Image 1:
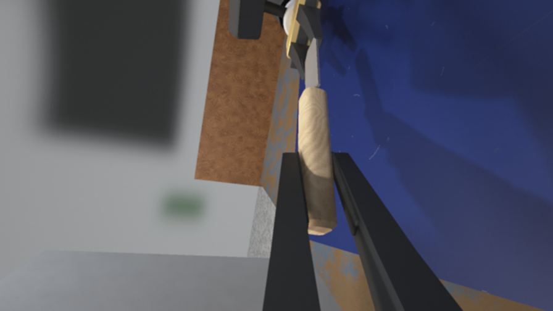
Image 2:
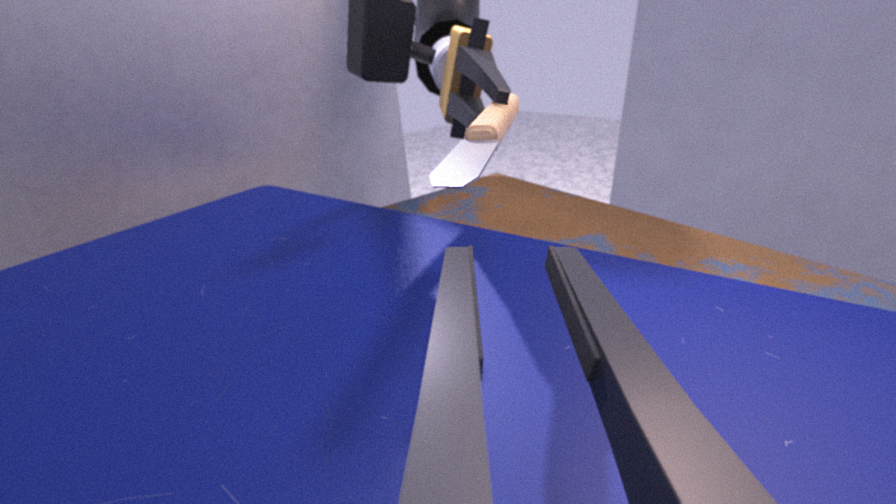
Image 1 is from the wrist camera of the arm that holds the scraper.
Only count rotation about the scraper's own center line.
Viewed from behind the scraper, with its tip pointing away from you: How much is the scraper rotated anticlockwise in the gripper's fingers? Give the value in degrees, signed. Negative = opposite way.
-16

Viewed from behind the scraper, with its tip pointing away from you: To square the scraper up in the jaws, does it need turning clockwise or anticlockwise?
anticlockwise

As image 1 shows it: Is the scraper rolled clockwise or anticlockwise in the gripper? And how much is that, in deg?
16° clockwise

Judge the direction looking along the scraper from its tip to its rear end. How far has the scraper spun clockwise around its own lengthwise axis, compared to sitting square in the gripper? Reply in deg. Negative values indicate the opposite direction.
-16
